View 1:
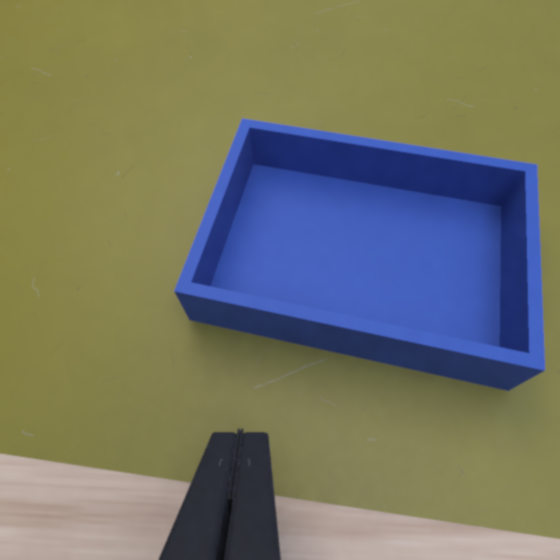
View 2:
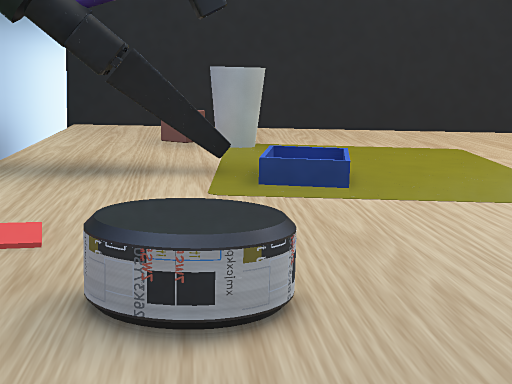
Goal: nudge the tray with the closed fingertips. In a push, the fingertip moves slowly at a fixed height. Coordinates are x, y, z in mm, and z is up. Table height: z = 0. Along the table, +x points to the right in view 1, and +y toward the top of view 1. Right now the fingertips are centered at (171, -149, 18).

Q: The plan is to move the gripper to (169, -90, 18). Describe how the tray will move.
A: It slides, and turns clockwise by about 15° (seen from above).
